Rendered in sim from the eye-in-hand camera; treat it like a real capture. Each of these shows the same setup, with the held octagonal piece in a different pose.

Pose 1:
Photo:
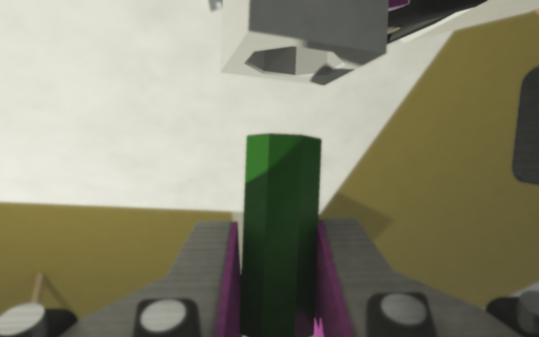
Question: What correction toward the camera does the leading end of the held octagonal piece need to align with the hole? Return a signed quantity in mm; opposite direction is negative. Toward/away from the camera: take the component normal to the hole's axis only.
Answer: 4.1

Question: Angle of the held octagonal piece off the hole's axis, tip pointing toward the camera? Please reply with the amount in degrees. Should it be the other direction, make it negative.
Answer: 0
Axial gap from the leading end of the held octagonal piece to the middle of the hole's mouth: 11.5 mm

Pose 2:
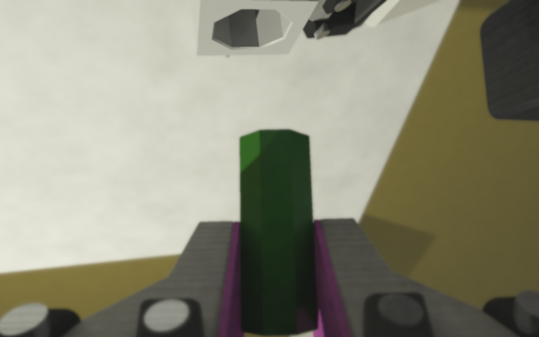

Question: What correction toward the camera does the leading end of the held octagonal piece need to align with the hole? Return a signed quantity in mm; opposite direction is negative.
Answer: -1.7

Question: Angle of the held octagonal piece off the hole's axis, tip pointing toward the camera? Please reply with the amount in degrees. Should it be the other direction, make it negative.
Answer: -5
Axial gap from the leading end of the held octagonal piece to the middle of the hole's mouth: 22.3 mm

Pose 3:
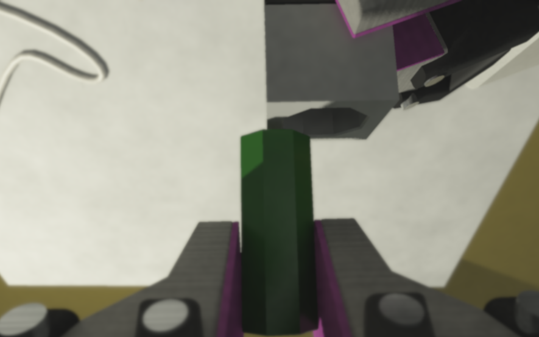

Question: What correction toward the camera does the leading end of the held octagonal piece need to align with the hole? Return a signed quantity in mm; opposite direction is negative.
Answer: 1.5

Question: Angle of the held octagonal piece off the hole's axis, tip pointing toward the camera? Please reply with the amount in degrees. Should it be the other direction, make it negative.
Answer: 0
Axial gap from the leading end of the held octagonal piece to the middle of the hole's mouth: 2.0 mm

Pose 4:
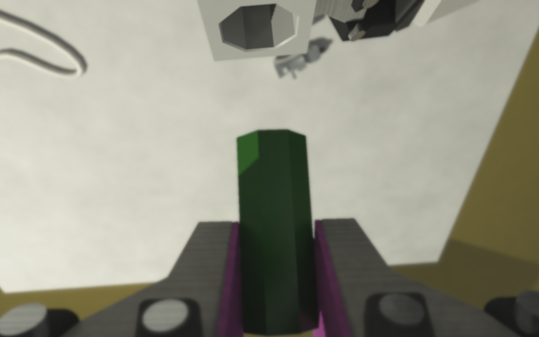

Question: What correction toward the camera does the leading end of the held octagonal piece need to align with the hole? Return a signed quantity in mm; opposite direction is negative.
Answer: 0.7

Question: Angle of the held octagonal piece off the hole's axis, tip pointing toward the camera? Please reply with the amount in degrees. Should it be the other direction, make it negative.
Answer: 0
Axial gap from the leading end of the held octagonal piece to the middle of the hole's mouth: 22.1 mm

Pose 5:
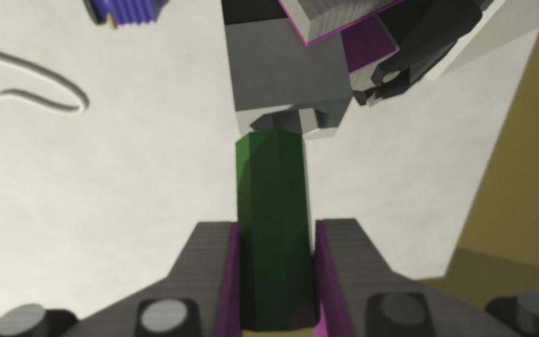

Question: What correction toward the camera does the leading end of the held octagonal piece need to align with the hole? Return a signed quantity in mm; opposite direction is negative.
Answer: -2.5

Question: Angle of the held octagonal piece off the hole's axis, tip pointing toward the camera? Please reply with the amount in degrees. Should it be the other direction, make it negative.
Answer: -3
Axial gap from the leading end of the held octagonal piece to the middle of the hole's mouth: 3.4 mm

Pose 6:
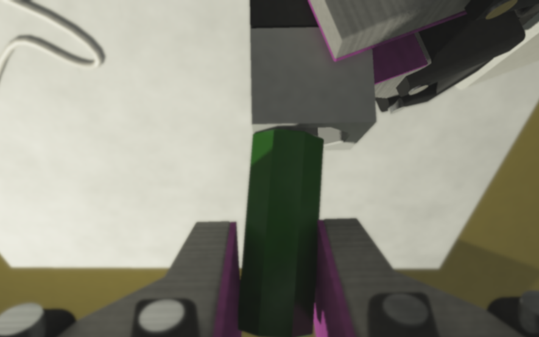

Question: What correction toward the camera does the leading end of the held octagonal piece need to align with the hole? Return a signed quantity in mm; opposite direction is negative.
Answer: -3.5

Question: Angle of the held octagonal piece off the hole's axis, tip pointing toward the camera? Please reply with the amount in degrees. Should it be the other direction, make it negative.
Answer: 0
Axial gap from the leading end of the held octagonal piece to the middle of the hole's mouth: 0.7 mm

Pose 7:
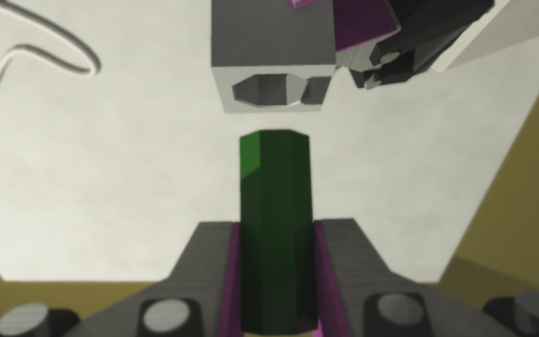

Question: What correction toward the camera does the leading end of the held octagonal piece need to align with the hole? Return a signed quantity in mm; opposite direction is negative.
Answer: 0.0

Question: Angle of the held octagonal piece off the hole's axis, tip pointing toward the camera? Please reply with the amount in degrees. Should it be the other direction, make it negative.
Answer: 0
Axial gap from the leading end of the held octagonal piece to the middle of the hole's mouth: 9.3 mm

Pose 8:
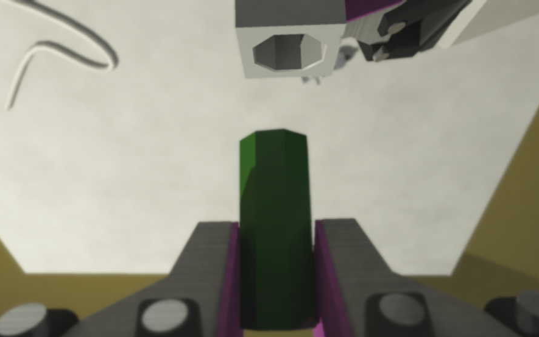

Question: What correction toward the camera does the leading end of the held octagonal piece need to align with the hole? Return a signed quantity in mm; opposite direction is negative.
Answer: -4.2

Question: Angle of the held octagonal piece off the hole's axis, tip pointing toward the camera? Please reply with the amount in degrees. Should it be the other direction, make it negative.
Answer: -5
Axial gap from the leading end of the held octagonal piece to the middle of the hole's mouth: 20.3 mm
